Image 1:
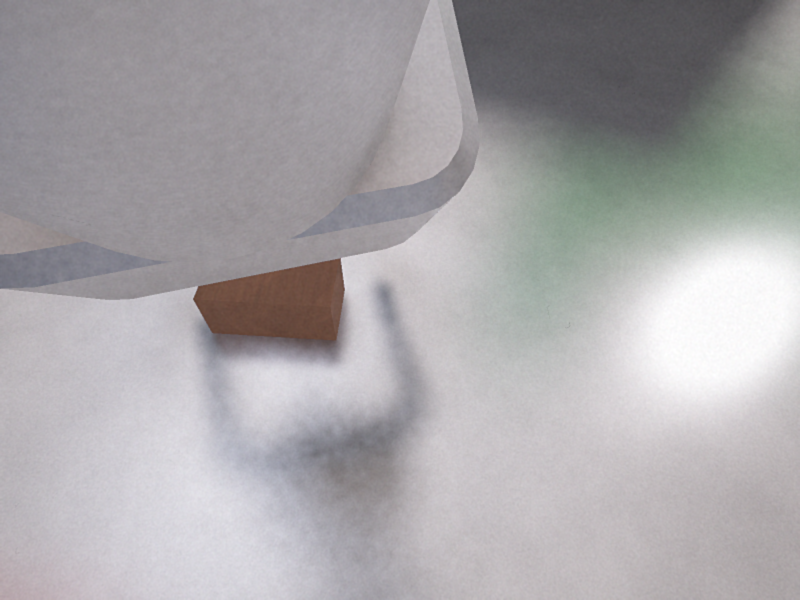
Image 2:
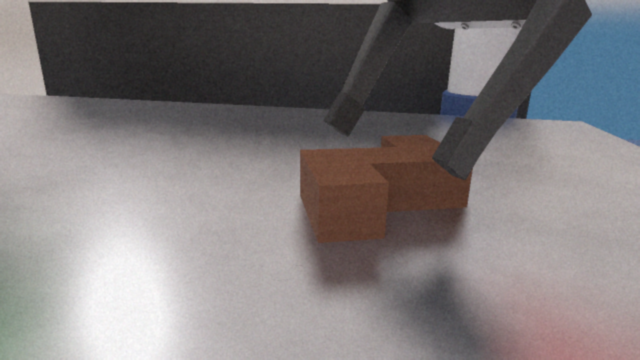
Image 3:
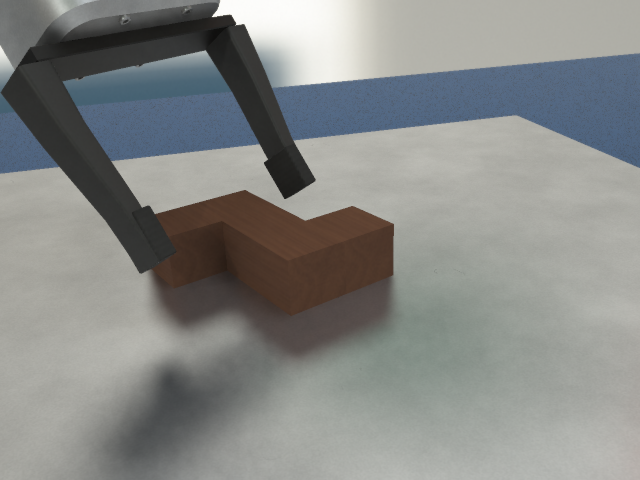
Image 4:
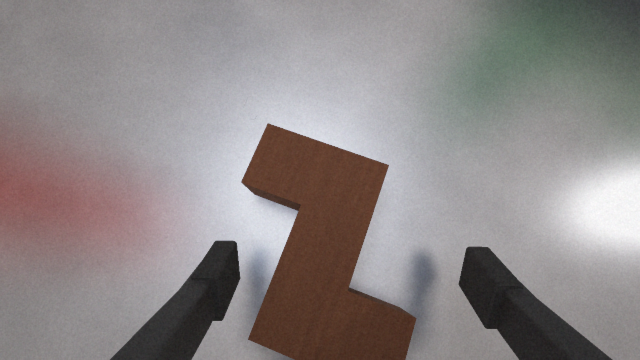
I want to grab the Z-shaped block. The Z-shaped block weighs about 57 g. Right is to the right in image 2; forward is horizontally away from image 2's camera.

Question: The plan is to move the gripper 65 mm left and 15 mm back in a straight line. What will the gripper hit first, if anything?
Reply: The Z-shaped block
